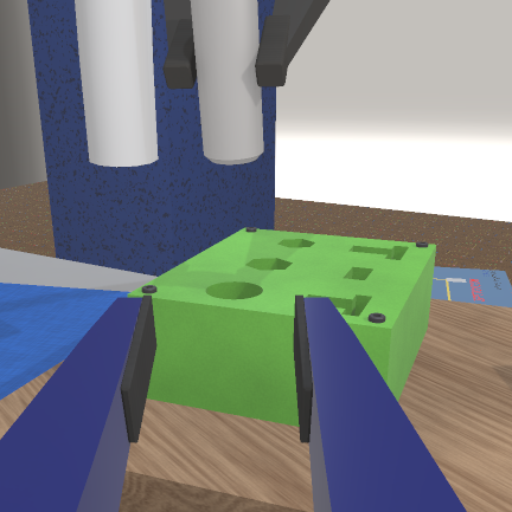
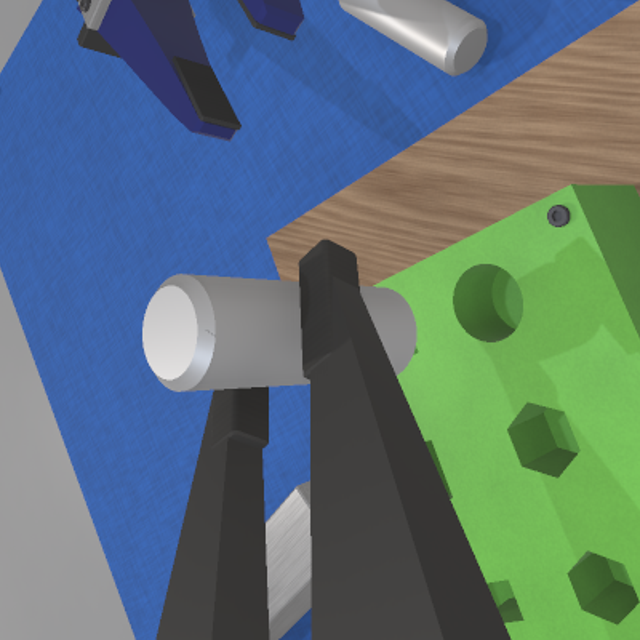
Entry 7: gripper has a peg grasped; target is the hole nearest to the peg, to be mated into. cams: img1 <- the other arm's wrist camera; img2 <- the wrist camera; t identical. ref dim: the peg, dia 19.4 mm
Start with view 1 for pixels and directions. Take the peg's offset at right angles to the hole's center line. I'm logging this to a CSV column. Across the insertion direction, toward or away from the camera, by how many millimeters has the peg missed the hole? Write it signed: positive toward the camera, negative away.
-2.0
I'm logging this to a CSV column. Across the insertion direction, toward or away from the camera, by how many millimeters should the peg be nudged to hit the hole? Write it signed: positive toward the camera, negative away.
2.0
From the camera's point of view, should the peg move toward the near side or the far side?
Toward the near side.
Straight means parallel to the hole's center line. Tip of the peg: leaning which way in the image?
Right
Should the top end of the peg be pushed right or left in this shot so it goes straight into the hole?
Right.
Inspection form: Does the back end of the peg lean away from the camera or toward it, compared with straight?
The back end leans 8° toward the camera.
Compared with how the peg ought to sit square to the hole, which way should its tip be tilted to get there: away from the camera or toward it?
Toward it
